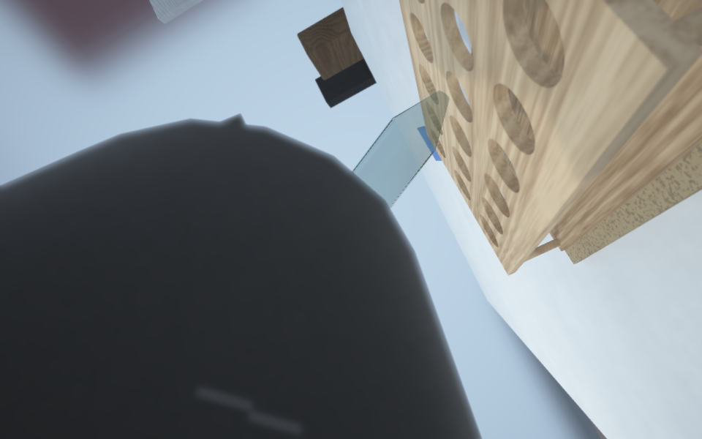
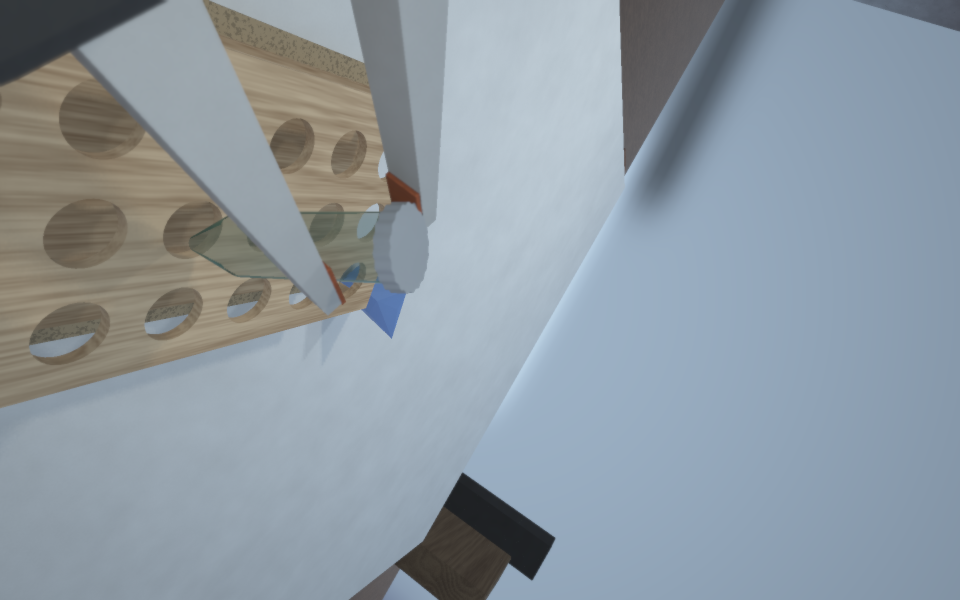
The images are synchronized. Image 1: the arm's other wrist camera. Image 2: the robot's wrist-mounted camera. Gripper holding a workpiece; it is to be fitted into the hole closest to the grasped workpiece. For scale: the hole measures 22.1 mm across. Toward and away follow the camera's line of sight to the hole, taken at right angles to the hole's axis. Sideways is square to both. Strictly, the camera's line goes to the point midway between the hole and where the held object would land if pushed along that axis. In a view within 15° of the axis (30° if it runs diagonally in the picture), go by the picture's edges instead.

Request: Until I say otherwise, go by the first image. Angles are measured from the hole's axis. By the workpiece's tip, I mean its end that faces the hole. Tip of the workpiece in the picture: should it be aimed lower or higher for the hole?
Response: lower

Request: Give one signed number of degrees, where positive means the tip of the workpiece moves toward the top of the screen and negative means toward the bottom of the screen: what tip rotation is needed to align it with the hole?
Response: -25

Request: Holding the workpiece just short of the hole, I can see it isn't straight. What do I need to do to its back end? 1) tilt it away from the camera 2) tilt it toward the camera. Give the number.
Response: 1

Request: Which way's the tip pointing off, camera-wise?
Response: Away from the camera.

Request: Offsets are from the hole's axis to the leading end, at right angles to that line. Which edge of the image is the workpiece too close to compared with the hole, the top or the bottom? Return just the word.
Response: top

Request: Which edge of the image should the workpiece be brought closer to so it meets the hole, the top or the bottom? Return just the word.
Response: bottom

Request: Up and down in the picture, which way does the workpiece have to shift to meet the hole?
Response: Down

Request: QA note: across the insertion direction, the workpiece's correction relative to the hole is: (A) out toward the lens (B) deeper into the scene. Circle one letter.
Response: B

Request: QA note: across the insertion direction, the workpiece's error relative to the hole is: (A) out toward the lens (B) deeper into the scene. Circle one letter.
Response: A

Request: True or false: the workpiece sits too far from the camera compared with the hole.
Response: False
